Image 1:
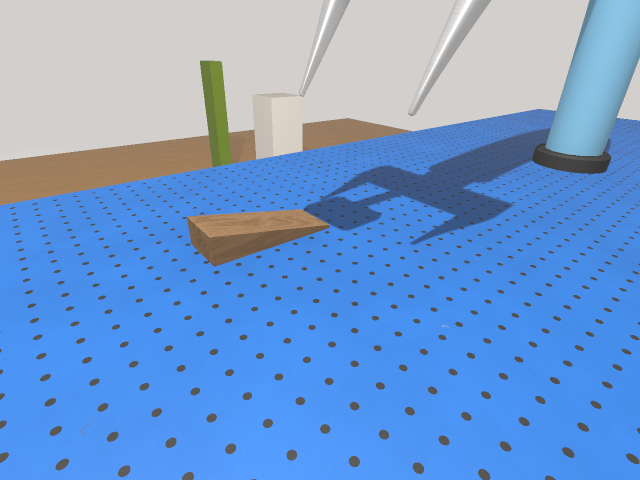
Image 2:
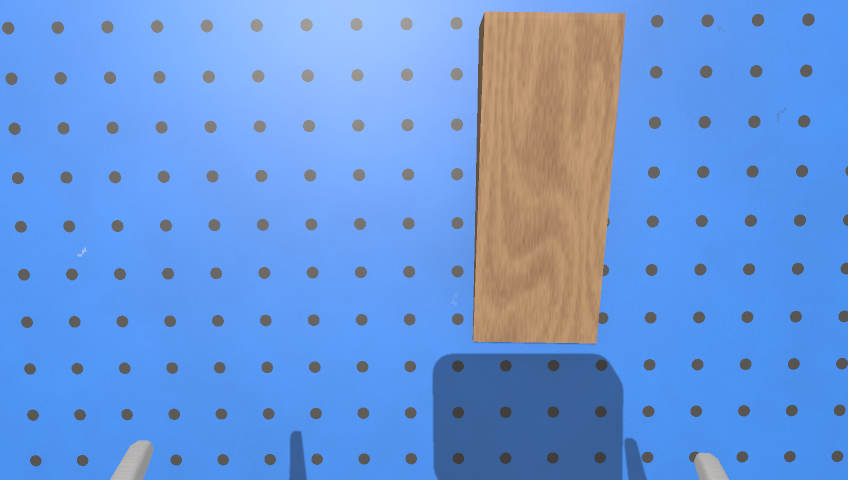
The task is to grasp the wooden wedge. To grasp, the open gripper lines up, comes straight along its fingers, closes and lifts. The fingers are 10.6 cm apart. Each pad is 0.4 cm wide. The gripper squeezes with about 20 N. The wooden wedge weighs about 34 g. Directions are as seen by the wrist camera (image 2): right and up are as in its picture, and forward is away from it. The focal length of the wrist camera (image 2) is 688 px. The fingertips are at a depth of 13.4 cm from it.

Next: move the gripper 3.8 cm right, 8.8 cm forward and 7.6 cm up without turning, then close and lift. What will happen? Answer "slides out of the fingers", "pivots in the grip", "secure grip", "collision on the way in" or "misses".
secure grip

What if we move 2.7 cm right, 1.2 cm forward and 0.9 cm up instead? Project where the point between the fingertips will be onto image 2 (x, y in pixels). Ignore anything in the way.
[550, 391]

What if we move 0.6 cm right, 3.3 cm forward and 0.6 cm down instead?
[448, 434]
